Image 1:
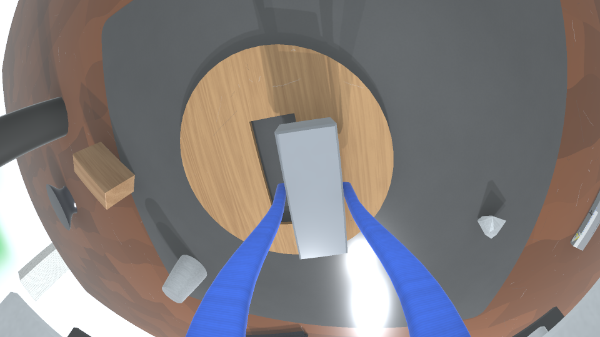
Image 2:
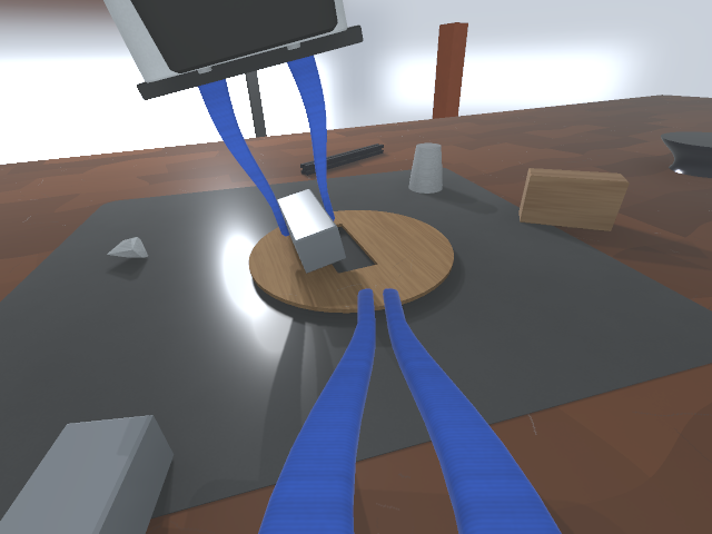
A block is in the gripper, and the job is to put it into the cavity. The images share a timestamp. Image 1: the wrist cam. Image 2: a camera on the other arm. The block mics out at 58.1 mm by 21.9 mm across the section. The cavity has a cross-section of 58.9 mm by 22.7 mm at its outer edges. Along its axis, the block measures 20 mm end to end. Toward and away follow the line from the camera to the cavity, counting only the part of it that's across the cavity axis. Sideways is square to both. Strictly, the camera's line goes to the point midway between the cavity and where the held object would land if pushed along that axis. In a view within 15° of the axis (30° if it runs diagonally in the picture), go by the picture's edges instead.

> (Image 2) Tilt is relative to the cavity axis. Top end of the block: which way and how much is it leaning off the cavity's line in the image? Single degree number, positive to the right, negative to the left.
-11°
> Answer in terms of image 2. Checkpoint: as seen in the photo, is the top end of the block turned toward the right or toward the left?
left
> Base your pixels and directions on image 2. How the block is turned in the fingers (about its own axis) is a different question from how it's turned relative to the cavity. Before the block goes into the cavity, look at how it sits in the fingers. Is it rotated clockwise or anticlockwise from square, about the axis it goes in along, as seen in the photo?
It's rotated anticlockwise from square.
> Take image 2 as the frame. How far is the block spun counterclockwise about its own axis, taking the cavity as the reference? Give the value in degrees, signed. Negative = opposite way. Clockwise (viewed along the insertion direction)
-2
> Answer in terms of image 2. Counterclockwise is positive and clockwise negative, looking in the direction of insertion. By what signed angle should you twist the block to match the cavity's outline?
+2°
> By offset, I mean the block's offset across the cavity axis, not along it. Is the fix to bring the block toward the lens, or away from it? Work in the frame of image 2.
Away from the lens, 0.9 mm.
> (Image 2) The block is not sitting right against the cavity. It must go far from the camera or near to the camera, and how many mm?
Far from the camera, by 0.9 mm.
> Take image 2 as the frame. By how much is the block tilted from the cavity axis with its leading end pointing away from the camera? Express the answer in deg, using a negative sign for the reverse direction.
4
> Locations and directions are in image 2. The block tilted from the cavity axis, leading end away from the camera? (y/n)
Yes
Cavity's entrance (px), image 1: (284, 175)
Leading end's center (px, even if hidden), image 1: (313, 182)
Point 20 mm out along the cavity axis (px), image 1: (271, 194)
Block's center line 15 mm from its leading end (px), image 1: (315, 196)
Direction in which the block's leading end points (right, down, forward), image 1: [0.01, -0.33, 0.94]
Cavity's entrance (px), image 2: (340, 245)
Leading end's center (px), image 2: (313, 241)
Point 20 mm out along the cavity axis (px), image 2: (338, 213)
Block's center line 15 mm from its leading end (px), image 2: (305, 219)
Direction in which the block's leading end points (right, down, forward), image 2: [0.21, 0.79, 0.58]
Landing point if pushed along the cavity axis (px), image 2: (314, 247)
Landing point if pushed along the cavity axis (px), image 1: (315, 178)
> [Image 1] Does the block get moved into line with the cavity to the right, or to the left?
left
